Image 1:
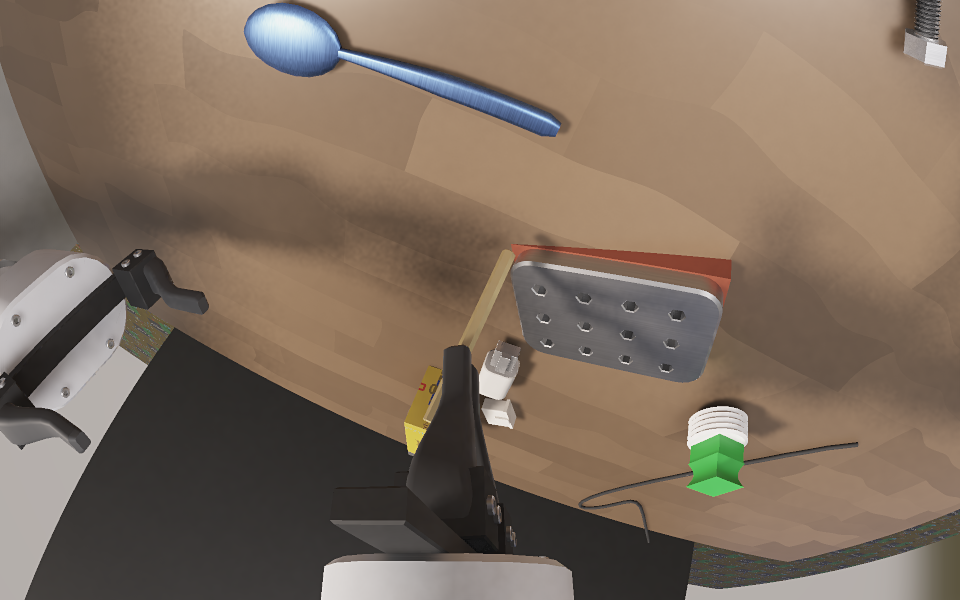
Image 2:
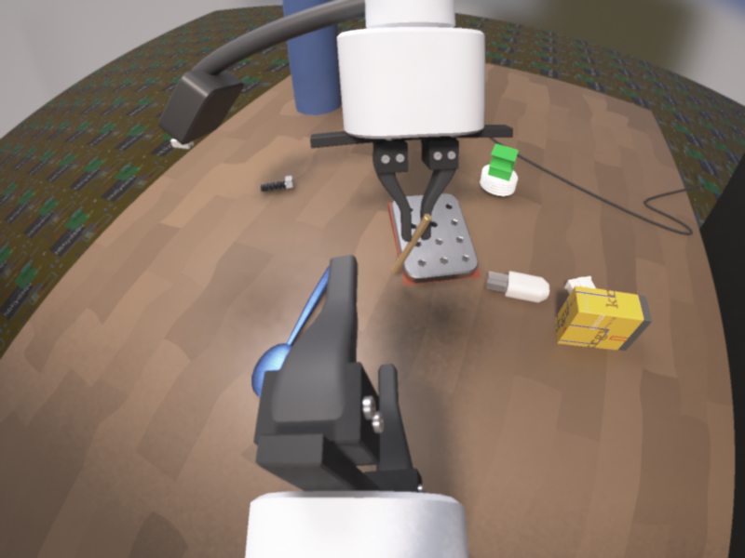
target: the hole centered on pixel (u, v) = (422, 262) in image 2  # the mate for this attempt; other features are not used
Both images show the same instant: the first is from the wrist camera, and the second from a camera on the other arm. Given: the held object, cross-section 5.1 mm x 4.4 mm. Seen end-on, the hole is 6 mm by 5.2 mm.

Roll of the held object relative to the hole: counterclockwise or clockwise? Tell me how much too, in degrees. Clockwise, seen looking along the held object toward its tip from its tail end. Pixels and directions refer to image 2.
Can't tell exactly from this view: somewhere between 24 degrees clockwise and 4 degrees counterclockwise. A closer look or another angle would help.

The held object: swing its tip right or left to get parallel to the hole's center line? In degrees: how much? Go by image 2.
Right, 16 degrees

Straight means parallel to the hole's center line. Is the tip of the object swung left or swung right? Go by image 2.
It's swung left.

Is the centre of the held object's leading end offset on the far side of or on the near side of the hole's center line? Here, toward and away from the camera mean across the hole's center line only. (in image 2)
Near side

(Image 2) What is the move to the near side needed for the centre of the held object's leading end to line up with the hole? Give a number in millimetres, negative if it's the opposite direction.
-13.2

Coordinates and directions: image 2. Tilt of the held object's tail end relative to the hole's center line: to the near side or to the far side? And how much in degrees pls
0 degrees
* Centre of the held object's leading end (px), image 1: [509, 252]
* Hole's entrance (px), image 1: [539, 290]
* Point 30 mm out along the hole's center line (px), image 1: [511, 350]
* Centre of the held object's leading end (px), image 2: [394, 271]
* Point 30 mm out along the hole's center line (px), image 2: [426, 238]
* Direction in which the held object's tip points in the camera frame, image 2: [-0.26, 0.49, 0.83]
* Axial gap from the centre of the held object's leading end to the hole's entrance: 4.1 mm
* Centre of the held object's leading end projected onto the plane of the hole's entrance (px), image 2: [394, 274]
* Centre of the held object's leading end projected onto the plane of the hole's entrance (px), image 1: [513, 245]

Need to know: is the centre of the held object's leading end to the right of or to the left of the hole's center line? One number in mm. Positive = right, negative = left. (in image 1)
-16.4

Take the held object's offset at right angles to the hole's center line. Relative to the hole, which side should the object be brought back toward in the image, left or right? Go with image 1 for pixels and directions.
Right
